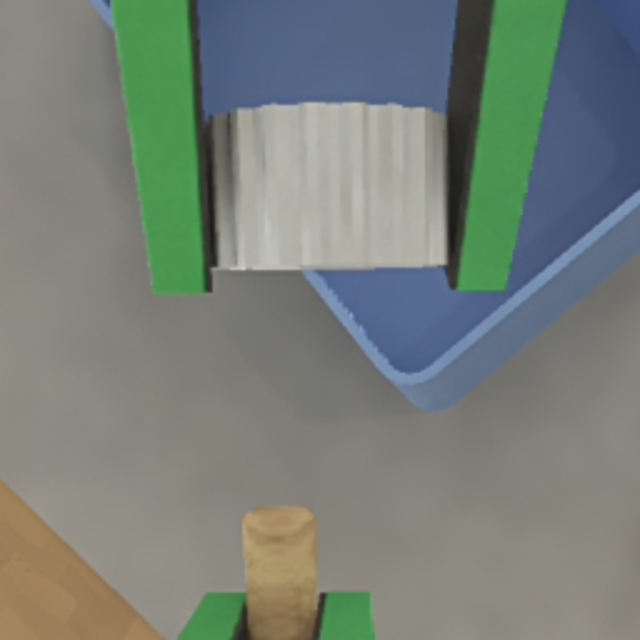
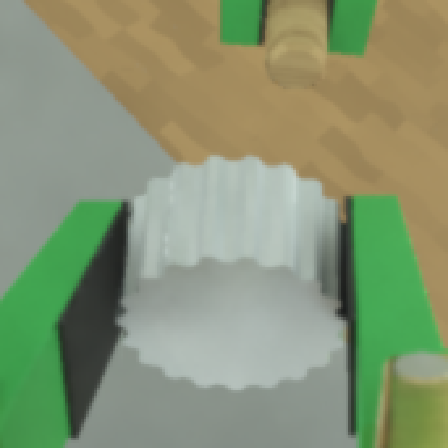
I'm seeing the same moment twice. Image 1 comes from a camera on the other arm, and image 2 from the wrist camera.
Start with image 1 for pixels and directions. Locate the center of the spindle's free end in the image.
(278, 510)
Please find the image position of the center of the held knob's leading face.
(330, 266)
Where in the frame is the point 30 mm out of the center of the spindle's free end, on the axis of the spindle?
(267, 240)
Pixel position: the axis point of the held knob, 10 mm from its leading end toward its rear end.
(327, 169)
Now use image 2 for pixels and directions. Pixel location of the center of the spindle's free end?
(296, 70)
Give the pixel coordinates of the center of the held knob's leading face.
(237, 230)
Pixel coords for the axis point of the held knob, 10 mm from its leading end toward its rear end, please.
(234, 295)
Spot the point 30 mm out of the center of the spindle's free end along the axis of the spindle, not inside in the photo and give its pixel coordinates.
(293, 240)
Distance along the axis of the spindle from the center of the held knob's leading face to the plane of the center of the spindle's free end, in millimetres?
27 mm
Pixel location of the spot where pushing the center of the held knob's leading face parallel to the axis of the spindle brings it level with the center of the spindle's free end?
(245, 78)
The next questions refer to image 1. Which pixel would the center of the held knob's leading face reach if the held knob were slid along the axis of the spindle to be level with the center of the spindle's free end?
(336, 506)
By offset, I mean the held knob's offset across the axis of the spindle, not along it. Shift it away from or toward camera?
Toward
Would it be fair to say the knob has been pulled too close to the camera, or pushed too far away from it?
pushed
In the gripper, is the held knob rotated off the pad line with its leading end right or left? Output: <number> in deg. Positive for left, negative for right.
-0.1
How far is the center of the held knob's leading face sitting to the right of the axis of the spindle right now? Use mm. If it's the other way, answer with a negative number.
7
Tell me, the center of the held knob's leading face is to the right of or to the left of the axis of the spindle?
right
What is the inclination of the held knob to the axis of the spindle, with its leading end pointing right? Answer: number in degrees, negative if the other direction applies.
0.0
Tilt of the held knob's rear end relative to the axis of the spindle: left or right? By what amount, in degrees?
0.0°
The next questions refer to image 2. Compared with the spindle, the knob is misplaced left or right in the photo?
Left
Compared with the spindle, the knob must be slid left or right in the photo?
Right
